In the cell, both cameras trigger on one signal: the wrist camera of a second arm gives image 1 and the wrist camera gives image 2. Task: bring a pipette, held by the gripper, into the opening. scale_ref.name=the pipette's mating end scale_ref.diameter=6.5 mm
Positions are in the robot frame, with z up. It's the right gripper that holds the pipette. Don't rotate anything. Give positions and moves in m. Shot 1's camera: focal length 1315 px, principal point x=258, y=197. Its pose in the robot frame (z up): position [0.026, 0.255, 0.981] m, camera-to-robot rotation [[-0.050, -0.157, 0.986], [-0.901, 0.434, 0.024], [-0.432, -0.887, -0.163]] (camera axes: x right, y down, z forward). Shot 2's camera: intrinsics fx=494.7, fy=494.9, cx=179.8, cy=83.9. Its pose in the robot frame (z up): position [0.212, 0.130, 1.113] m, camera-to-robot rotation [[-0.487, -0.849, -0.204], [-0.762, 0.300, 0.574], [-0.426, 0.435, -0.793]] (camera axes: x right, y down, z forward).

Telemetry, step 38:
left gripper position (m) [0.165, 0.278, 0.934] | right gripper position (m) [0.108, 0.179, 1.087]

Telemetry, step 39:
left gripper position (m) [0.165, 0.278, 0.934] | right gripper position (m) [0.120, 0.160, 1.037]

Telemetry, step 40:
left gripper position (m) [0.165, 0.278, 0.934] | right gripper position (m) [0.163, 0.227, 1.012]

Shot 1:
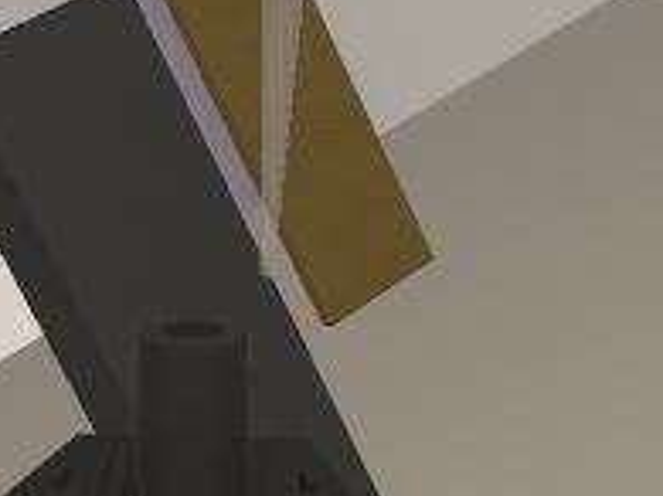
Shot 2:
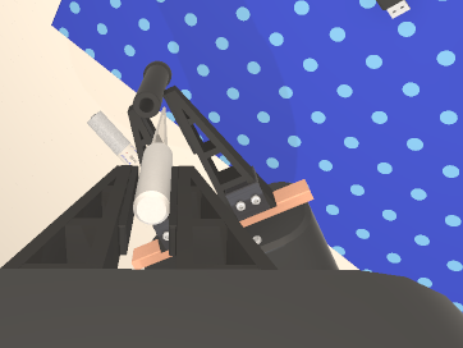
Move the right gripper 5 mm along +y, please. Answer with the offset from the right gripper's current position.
[0.000, 0.005, 0.000]
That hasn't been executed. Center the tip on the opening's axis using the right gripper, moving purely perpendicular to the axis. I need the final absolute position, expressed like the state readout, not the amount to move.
[0.166, 0.234, 1.015]
